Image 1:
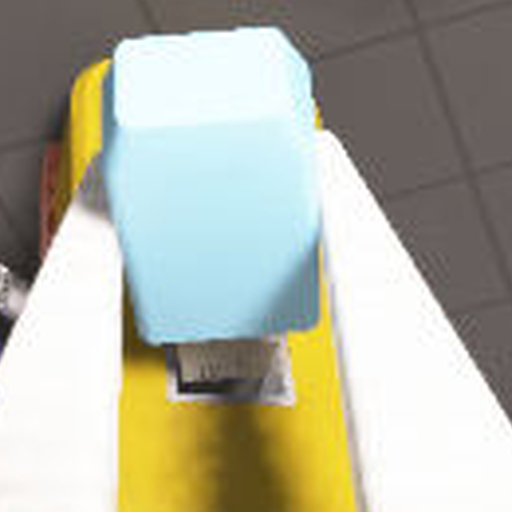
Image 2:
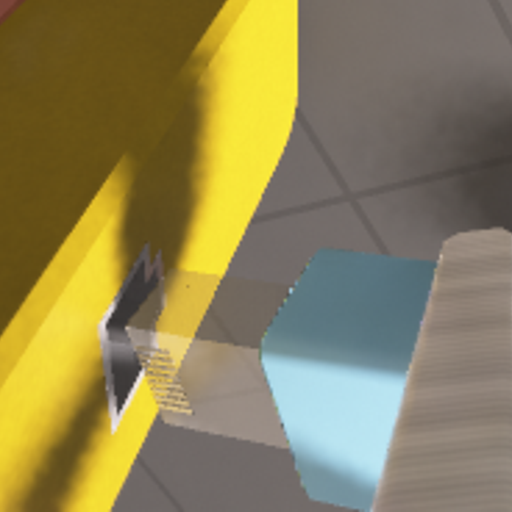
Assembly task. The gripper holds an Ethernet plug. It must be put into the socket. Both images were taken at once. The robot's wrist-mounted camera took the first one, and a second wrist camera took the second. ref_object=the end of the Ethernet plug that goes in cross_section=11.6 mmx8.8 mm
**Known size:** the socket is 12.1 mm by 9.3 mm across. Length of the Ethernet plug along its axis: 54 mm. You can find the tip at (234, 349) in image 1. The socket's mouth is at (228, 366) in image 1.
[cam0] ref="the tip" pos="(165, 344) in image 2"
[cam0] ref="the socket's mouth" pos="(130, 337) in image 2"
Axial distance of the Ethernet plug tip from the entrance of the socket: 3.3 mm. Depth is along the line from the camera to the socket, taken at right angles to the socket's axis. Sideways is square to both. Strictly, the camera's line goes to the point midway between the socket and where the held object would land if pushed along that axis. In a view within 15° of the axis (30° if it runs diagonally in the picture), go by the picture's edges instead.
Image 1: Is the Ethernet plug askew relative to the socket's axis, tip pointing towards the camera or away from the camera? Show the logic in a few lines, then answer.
Tip at (234, 349)
50 mm back along its center line: (204, 100)
If it were straight, that would be at (339, 23)
The difference has a component of 96.4 px towards the camera
At about 7.87 px/mm, that's 96.4 / 7.87 = 12.2 mm
Its tail end leans asin(12.2 / 50) = 14° that way, so its tip points away from the camera
Answer: away
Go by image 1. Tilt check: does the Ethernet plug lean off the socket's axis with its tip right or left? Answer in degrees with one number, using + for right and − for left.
10
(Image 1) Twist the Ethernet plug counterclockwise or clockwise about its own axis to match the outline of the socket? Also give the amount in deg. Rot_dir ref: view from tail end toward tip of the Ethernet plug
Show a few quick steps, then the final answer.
Across its tip, its midline runs from (182, 353) to (287, 345)
Matched to the socket, that would run from (182, 354) to (287, 344)
So it's rolled about 1° clockwise
Answer: counterclockwise, 1°
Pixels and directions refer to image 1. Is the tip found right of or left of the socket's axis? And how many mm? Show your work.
Tip at (234, 349), socket at (228, 366)
Gap along the axis ≈ 3.3 mm
Pushed straight in, it lands at (229, 366)
Its miss has a component of 0.4 px right
Scale that way ≈ 9.05 px/mm
Offset = 0.4 / 9.05 = 0.0 mm
Answer: 0.0 mm
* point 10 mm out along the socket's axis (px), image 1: (246, 312)
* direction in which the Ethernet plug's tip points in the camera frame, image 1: [0.07, 0.66, 0.74]
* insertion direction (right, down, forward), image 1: [-0.18, 0.78, 0.60]
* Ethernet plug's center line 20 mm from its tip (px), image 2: (366, 380)
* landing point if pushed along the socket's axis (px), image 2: (129, 338)
